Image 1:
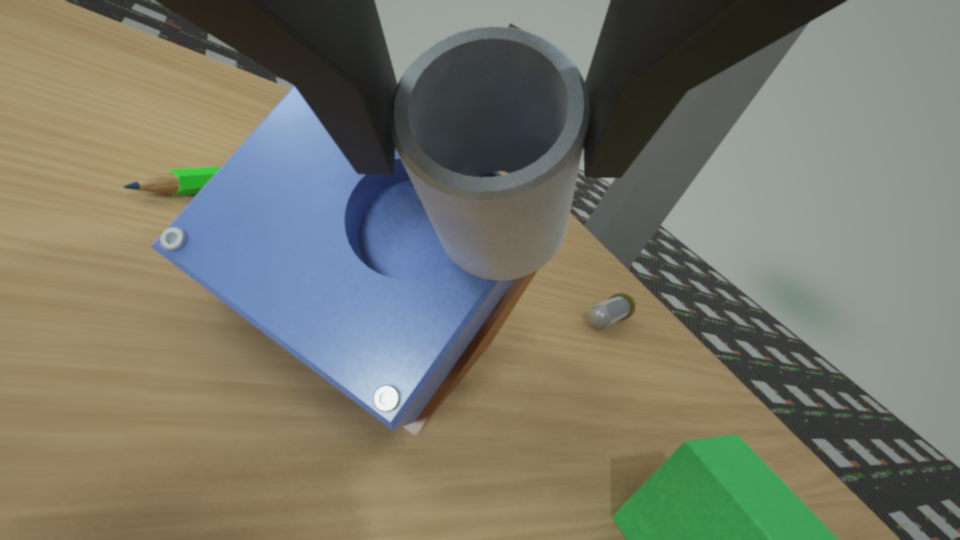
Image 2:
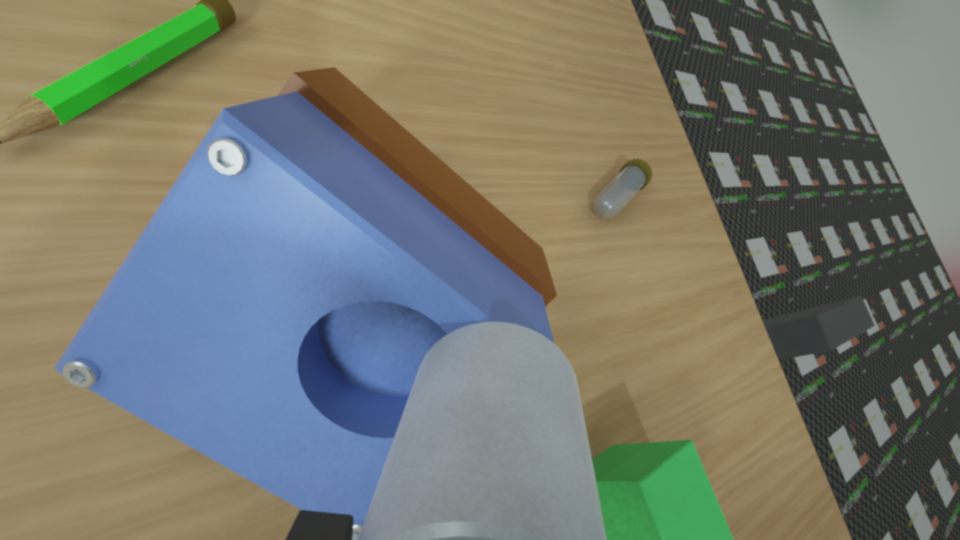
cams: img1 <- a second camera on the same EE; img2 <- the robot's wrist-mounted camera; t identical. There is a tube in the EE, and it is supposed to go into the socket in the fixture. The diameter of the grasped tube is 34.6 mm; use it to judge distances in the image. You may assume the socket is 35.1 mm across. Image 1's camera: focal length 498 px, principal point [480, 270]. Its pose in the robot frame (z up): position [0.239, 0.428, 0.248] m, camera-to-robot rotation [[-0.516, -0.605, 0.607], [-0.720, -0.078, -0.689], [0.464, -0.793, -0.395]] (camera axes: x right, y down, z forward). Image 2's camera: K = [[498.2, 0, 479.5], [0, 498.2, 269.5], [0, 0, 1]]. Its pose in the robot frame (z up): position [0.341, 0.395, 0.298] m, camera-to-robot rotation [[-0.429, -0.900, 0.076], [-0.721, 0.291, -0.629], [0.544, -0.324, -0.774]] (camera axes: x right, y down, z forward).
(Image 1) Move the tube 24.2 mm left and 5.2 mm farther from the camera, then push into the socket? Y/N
No. Tilt the tube's back end 4° right and 3° closer to the camera, pivoting on its leading end. Then make that move, and push it straight in.
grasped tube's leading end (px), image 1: [501, 217]
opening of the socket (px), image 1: [409, 216]
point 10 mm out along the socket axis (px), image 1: [403, 202]
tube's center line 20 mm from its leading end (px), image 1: [497, 183]
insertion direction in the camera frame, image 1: [0.01, 0.25, 0.97]
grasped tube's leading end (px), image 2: [496, 395]
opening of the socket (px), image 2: [380, 374]
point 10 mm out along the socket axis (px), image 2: [371, 405]
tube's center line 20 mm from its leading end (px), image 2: [490, 462]
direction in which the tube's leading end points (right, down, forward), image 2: [0.08, -0.35, 0.93]
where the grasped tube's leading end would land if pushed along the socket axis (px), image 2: [495, 389]
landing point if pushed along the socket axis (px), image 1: [501, 219]
